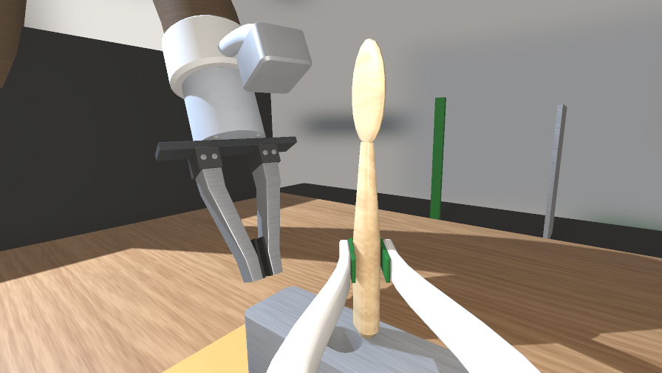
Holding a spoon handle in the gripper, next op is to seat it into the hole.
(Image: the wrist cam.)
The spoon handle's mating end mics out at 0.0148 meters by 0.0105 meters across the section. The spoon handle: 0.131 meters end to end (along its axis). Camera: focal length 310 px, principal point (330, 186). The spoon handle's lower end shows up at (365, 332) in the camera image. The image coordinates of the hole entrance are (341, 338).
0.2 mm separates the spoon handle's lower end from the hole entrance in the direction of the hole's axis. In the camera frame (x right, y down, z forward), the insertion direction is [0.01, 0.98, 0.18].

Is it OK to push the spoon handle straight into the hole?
Not yet. Turn the spoon handle 31 deg anticlockwise, as seen from its top. Shift the spoon handle 11.6 mm to the left and 4.6 mm toward the viewer. Then push it straight in.
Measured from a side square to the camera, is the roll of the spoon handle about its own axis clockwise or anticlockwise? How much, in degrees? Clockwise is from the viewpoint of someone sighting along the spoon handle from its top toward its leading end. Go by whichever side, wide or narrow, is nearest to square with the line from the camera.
Anticlockwise, 28 deg
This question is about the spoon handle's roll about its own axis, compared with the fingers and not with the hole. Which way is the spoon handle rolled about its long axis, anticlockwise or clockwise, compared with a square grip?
Anticlockwise
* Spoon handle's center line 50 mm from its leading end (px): (366, 232)
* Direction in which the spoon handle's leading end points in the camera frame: [0.01, 0.98, 0.18]
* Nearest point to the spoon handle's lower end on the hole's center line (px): (341, 338)
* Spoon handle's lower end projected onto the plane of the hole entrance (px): (365, 333)
